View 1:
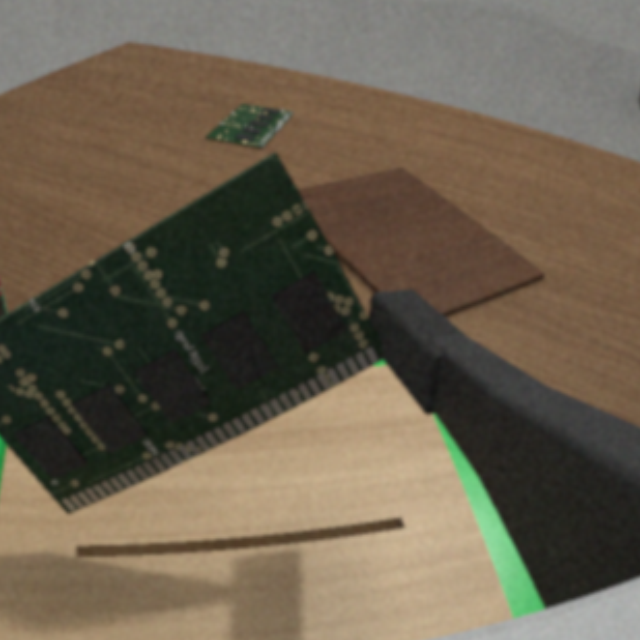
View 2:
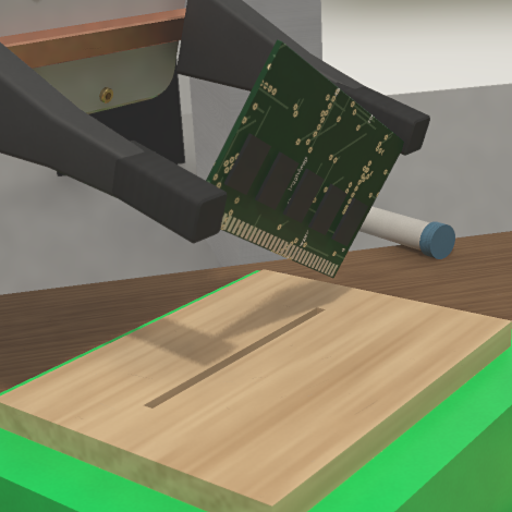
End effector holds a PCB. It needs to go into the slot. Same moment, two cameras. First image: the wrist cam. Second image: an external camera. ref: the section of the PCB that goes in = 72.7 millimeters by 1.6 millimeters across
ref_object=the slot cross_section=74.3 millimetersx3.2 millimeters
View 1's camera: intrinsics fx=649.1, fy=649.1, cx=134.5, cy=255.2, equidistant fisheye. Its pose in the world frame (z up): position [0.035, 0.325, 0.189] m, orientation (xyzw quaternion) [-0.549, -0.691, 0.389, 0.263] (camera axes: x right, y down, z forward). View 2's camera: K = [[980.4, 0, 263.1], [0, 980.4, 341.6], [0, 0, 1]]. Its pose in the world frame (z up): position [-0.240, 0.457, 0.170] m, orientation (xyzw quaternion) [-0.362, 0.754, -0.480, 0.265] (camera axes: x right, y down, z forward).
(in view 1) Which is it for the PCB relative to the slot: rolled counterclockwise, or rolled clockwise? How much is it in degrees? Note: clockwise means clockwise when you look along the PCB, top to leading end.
0.0°

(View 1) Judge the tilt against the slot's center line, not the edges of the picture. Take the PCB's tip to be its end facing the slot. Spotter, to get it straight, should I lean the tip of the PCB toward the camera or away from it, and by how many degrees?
Away from the camera, 11.5°

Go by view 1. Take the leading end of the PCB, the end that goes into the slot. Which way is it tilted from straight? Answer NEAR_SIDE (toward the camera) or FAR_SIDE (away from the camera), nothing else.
NEAR_SIDE

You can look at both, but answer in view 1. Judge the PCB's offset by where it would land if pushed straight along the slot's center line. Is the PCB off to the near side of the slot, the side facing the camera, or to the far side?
far

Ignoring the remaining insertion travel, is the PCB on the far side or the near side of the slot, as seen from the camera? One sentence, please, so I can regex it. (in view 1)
It is on the far side.

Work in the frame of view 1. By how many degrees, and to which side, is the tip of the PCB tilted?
32.0° to the right

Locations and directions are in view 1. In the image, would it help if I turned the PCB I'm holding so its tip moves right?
No

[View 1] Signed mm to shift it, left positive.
-6.9 mm

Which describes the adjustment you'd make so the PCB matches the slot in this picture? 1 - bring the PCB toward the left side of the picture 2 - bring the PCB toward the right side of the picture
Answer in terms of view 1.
2

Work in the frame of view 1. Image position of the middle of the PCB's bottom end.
[219, 444]

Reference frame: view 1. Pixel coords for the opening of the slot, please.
[244, 542]

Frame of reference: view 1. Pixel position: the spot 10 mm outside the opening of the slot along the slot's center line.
[247, 518]

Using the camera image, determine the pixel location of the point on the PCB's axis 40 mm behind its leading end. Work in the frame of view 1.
[102, 280]

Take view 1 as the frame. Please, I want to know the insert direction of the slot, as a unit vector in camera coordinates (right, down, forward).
[0.06, 0.83, 0.56]

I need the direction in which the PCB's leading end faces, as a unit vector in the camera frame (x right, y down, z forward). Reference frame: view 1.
[0.55, 0.80, 0.24]

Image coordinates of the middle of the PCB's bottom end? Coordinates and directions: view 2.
[269, 250]

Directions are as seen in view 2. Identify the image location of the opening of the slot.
[243, 352]

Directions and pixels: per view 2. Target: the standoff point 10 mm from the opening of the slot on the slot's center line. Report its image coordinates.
[241, 318]

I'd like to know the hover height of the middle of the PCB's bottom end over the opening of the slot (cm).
2.83 cm

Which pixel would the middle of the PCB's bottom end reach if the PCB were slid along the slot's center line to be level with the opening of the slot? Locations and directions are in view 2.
[274, 350]

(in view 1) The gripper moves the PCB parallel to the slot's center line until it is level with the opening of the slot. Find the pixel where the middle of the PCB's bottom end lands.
[215, 521]
